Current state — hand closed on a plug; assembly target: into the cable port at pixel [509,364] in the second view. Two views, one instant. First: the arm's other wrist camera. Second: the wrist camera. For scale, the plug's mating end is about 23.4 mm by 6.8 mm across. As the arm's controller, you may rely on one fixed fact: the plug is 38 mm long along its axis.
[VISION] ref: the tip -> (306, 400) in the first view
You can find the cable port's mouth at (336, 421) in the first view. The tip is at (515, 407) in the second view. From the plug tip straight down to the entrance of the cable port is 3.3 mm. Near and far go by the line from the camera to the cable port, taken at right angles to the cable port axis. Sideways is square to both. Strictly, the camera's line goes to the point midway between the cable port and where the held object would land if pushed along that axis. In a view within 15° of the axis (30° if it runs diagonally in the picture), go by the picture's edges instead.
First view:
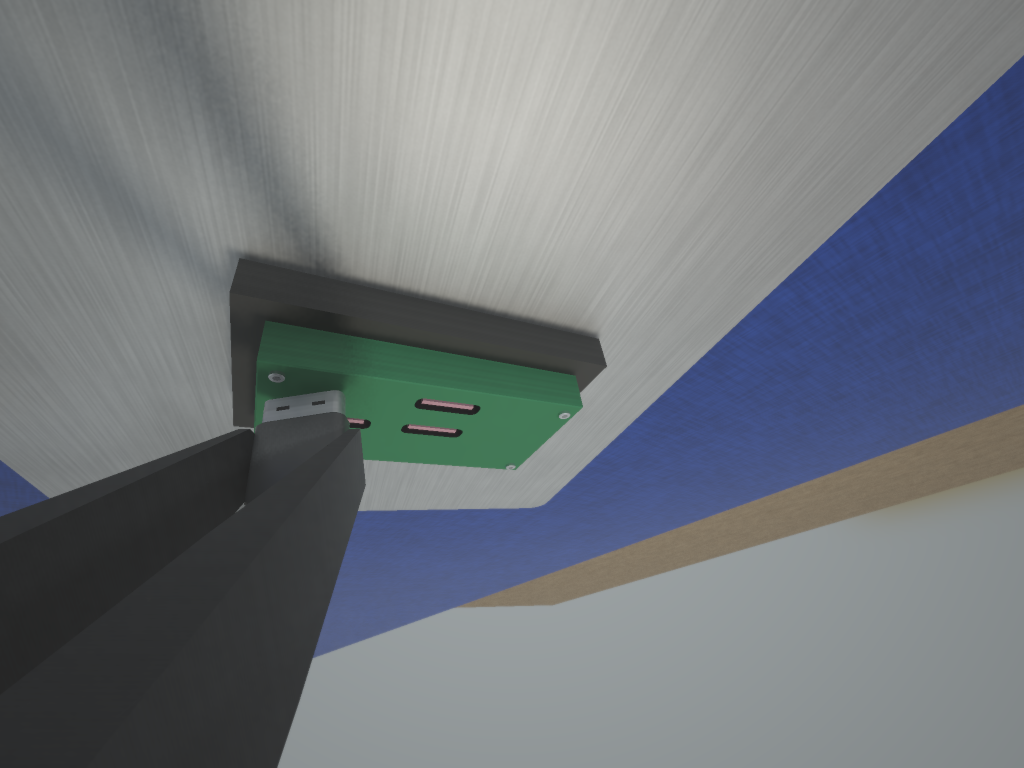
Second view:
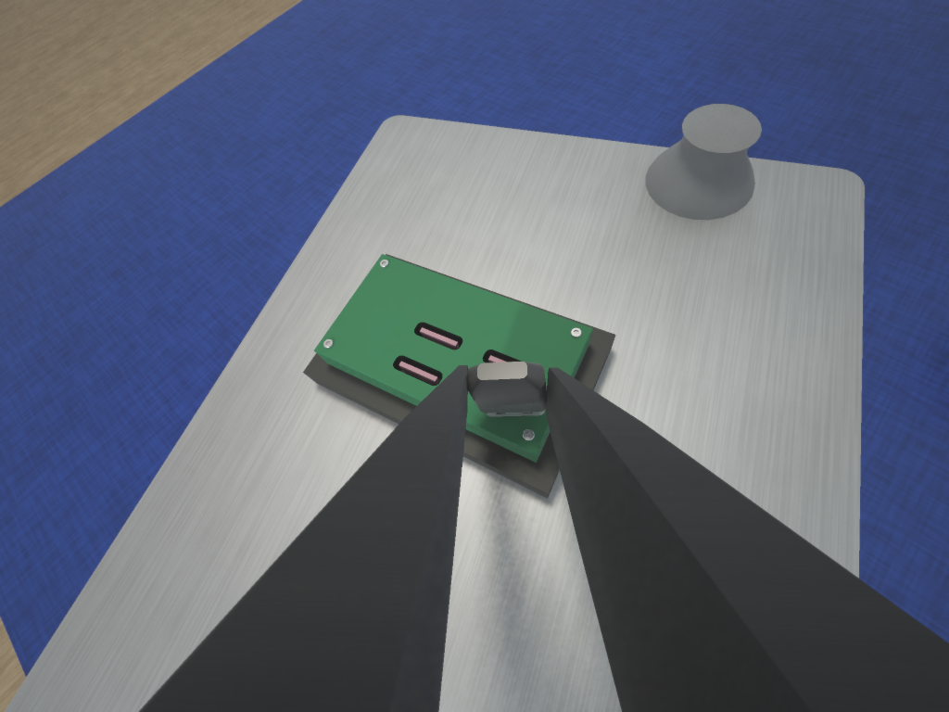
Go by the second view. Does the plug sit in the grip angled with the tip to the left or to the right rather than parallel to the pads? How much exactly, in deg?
10° right
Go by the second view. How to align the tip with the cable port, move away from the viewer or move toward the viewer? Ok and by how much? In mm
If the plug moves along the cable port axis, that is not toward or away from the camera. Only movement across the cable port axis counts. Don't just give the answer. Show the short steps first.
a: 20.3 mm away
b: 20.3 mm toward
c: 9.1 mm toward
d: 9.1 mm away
The second view: tip at (515, 407), cable port at (509, 364)
The first view: tip at (306, 400), cable port at (336, 421)
Let g be the gap along the axis, d the offset away from the second view's camera, and s the offset to the right in the second view
s ≈ -0.3 mm
In the second view it looks -17.1 mm out along the axis: 0.42 g + 0.91 d = -17.1
In the first view it looks -6.0 mm out along the axis: 0.87 g + 0.43 d + 0.23 s = -6.0
Solving: g = 3.2 mm, d = -20.3 mm
Answer: a
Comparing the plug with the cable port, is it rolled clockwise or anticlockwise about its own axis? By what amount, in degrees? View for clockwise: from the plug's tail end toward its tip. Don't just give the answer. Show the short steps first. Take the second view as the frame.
Across its tip, its midline runs from (485, 408) to (545, 407)
Matched to the cable port, that would run from (488, 396) to (542, 419)
So it's rolled about 25° anticlockwise
Answer: 25° anticlockwise
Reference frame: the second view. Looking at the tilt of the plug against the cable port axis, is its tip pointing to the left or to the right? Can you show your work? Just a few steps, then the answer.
Tip at (515, 407)
30 mm back along its center line: (505, 380)
If it were straight, that would be at (510, 378)
The difference has a component of 5.3 px to the left
At about 3.05 px/mm, that's 5.3 / 3.05 = 1.7 mm
Its tail end leans asin(1.7 / 30) = 3° that way, so its tip points to the right
Answer: Right
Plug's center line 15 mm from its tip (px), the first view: (302, 443)
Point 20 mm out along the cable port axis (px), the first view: (330, 474)
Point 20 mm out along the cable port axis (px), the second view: (505, 342)
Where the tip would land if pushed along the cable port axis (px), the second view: (515, 410)
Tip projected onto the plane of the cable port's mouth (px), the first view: (307, 391)
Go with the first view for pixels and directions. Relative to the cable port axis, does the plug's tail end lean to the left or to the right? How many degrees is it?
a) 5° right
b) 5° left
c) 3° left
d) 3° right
d
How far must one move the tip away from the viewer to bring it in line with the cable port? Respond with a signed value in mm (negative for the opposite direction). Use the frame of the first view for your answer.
17.9
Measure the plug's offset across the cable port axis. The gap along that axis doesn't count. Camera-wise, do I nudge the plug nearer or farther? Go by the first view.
farther
